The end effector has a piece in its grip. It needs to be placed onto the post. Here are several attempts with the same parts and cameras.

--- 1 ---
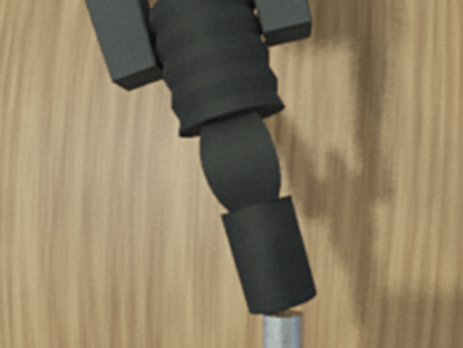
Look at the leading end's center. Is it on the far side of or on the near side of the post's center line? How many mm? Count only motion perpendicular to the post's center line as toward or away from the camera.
0.2 mm to the far side
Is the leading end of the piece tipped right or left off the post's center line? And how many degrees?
15.7° right
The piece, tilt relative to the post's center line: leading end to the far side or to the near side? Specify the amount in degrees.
0.8° to the far side
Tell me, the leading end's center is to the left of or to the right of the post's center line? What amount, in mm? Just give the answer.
0.0 mm
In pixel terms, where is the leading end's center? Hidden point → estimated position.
[283, 303]
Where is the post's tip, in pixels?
[283, 313]
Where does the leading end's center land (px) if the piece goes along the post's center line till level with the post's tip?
[283, 313]

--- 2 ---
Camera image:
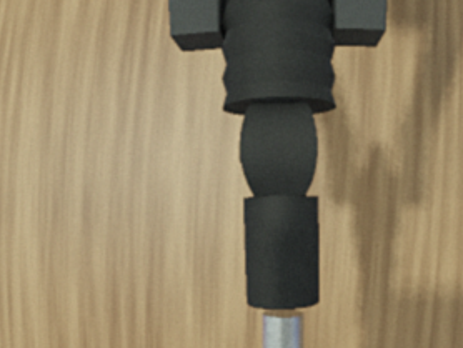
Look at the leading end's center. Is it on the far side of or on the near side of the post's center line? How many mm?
2.9 mm to the near side
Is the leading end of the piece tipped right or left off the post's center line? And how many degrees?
1.7° right
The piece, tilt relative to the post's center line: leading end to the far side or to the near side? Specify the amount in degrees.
0.3° to the near side
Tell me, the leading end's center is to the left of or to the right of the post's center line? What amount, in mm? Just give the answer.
0.0 mm
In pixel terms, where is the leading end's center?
[283, 303]
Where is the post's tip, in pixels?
[283, 313]
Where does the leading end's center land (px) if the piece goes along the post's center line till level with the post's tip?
[283, 316]
